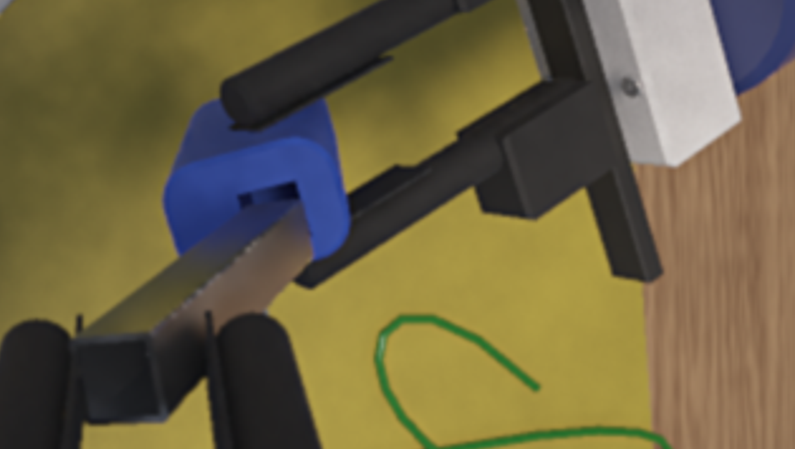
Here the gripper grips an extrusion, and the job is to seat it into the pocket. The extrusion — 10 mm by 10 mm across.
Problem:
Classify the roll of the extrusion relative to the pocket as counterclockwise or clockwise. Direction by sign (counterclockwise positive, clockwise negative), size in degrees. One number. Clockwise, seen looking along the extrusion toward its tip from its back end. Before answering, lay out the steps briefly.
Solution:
Across its tip, its midline runs from [273, 202] to [285, 261]
Matched to the pocket, that would run from [271, 202] to [286, 261]
So it's rolled about 4° clockwise
Answer: -4
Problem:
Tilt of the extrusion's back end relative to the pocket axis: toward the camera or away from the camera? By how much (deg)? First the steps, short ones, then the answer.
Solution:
Tip at [279, 231]
50 mm back along its center line: [169, 332]
If it were straight, that would be at [275, 373]
The difference has a component of 26.7 px toward the camera
At about 7.78 px/mm, that's 26.7 / 7.78 = 3.4 mm
Its back end leans asin(3.4 / 50) = 4° that way, so its tip points away from the camera
Answer: toward, 4 deg
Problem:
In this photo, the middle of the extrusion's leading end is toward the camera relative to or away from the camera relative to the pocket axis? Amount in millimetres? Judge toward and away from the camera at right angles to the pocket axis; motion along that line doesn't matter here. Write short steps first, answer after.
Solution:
Tip at [279, 231], pocket at [274, 215]
Gap along the axis ≈ 6.3 mm
Pushed straight in, it lands at [279, 219]
Its miss has a component of 3.5 px away from the camera
Scale that way ≈ 5.64 px/mm
Offset = 3.5 / 5.64 = 0.6 mm
Answer: away, 0.6 mm
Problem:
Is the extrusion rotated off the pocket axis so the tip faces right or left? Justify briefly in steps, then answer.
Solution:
Tip at [279, 231]
50 mm back along its center line: [169, 332]
If it were straight, that would be at [275, 373]
The difference has a component of 107.9 px left
At about 8.41 px/mm, that's 107.9 / 8.41 = 12.8 mm
Its back end leans asin(12.8 / 50) = 15° that way, so its tip points right
Answer: right
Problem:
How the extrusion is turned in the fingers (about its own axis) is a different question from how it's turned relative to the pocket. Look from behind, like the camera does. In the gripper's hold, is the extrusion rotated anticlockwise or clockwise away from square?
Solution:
It's rotated anticlockwise by 11 degrees.
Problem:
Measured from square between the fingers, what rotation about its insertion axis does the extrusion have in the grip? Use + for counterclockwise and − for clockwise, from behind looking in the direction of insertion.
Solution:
11°
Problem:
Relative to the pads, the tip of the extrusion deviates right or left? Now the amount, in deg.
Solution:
right, 23 deg
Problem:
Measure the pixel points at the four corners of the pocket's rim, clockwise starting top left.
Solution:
[236, 194], [295, 179], [312, 236], [253, 251]
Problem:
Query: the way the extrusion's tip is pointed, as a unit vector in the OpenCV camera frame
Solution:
[0.38, -0.12, 0.92]
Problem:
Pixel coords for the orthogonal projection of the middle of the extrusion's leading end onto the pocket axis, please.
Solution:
[273, 228]
